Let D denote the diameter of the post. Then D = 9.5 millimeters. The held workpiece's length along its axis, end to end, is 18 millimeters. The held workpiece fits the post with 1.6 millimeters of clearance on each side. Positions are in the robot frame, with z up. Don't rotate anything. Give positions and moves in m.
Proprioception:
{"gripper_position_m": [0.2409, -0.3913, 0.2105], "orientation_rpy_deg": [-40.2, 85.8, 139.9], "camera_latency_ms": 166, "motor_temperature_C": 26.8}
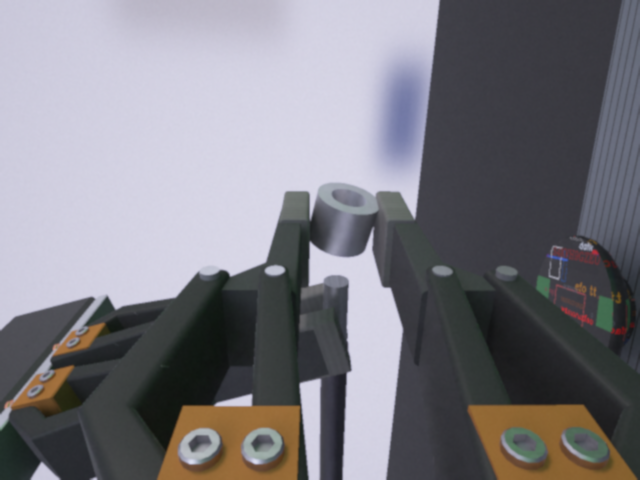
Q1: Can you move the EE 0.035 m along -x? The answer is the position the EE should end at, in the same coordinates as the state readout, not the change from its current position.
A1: [0.2059, -0.3913, 0.2105]
